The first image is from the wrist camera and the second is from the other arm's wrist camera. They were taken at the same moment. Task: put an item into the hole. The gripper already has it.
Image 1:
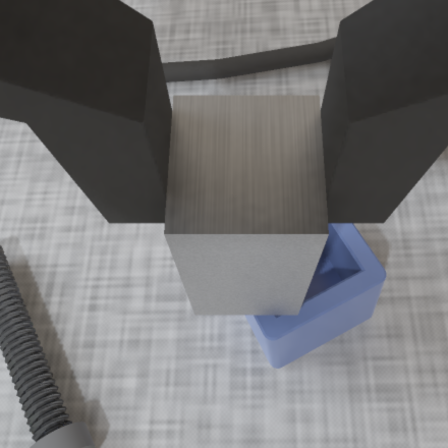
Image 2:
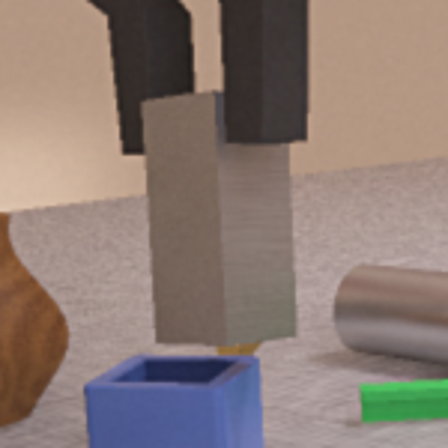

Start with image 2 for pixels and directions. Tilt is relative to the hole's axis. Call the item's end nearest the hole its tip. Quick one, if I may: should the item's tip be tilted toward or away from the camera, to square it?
Away
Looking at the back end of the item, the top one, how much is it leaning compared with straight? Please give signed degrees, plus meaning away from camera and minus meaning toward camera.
+7°
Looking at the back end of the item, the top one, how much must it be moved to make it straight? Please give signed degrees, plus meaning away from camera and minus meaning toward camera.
-7°
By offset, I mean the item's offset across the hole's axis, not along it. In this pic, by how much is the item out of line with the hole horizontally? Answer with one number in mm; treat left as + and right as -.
-9.8 mm
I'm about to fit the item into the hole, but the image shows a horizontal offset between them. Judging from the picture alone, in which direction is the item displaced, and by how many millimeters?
Right, 9.8 mm.
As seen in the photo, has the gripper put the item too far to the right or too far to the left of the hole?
It has put it too far to the right.
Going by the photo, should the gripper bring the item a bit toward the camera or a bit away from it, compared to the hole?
A bit away from the camera, 3.4 mm.
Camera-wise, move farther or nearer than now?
Farther
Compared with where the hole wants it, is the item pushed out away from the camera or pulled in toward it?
Pulled in
